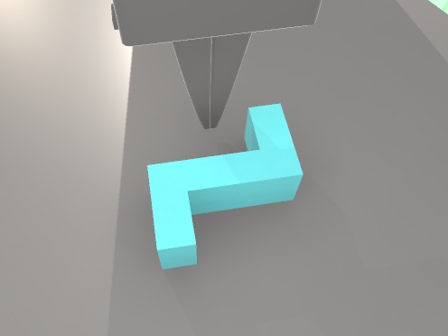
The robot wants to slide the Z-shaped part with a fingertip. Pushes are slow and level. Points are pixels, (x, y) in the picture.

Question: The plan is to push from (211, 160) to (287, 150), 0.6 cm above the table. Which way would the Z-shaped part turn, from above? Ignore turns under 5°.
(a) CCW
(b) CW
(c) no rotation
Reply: b
